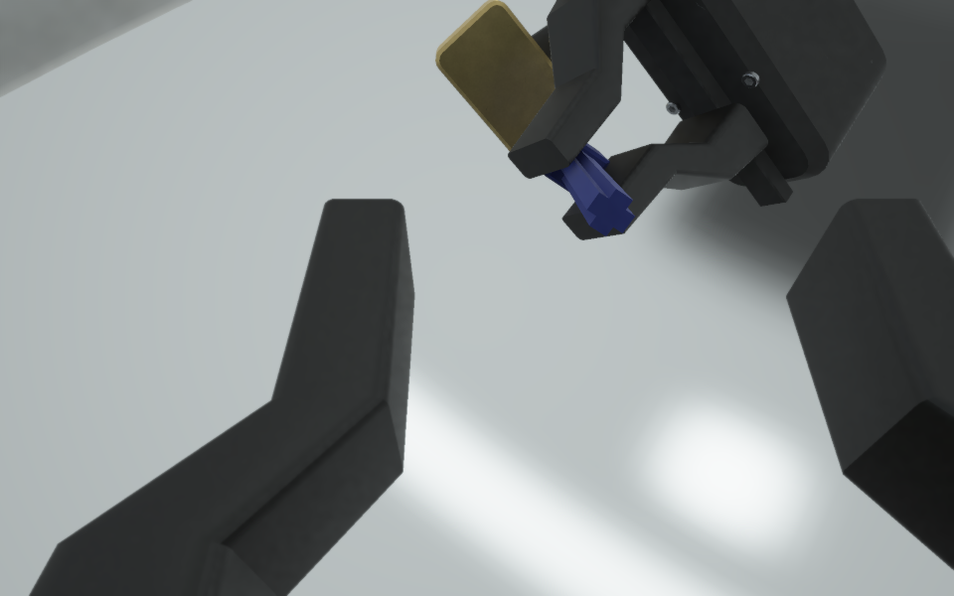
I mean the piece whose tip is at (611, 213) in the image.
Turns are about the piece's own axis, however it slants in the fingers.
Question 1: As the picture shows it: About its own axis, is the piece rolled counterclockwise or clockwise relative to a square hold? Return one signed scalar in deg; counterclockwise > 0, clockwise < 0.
16
